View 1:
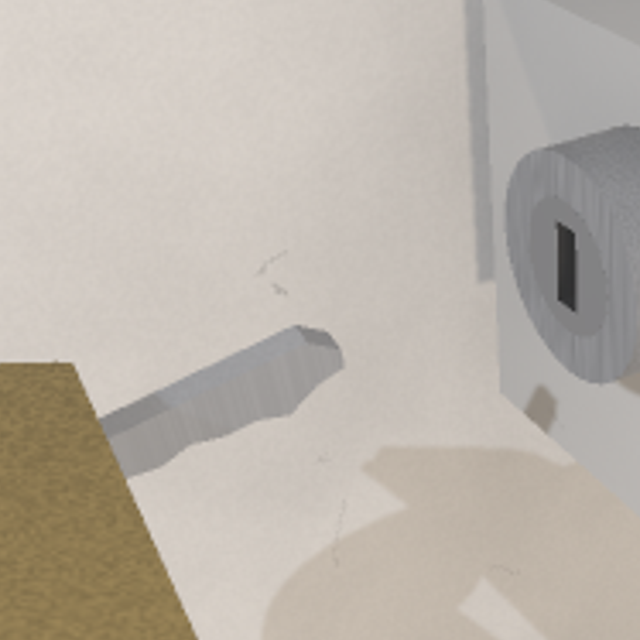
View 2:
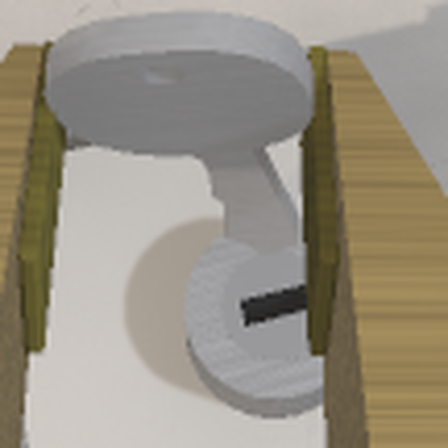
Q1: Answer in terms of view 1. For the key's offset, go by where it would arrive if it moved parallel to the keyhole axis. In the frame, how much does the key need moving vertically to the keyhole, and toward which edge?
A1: 1.1 mm, toward the top edge
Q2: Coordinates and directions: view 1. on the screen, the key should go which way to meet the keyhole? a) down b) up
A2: b
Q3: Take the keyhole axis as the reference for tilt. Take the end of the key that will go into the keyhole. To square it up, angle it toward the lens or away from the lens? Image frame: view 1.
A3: Away from the lens
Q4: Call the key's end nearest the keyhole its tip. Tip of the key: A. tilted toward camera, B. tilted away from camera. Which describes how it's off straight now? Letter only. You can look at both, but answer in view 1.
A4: A
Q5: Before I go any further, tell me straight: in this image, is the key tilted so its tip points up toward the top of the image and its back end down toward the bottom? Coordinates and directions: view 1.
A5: Yes
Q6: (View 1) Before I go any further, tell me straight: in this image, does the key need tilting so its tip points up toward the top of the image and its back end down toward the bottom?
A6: No
